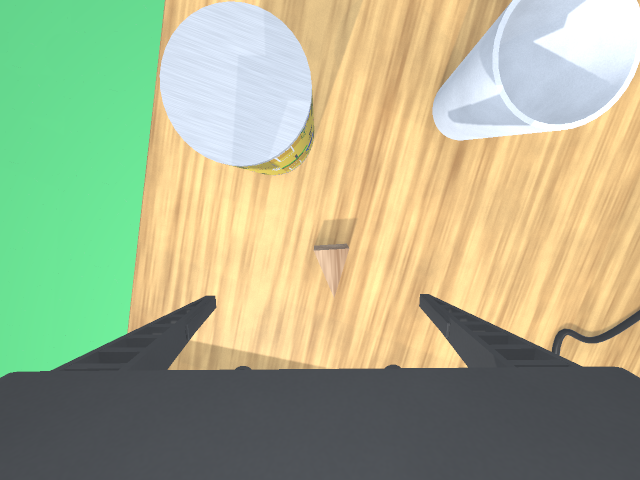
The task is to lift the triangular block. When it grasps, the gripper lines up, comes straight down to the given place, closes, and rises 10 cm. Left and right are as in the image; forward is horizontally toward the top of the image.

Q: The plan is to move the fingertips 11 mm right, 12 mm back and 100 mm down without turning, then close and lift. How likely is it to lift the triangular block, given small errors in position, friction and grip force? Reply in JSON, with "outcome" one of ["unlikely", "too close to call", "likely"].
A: {"outcome": "unlikely"}

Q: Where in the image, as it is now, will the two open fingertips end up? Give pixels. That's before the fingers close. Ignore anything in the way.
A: (271, 268) and (390, 267)

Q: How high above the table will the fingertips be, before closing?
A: 24 mm

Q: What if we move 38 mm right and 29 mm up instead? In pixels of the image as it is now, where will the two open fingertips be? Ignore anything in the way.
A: (284, 330) and (538, 328)

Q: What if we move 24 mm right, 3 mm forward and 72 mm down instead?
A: (281, 259) and (416, 258)
